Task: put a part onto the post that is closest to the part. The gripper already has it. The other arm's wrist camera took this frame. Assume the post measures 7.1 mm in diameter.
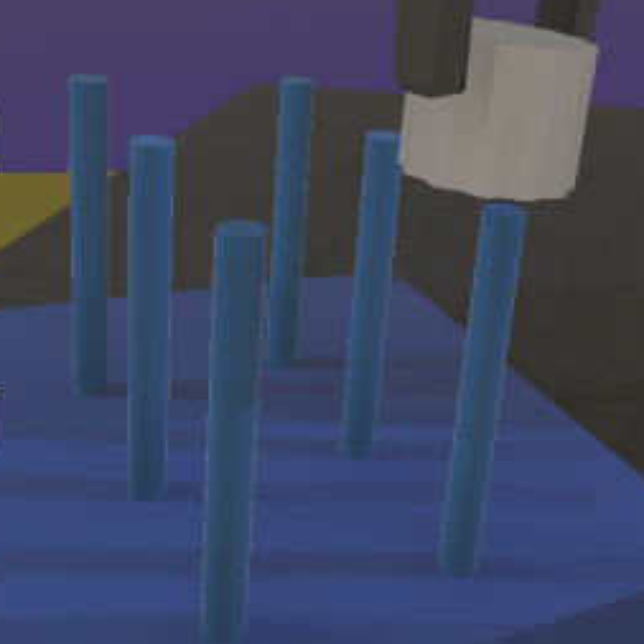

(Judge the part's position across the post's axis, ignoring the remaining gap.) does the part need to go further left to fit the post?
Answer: no

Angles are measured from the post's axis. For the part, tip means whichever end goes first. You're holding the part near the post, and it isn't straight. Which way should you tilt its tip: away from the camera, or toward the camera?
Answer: away

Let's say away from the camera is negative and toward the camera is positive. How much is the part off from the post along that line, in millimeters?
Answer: +9 mm

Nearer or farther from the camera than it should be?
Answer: nearer
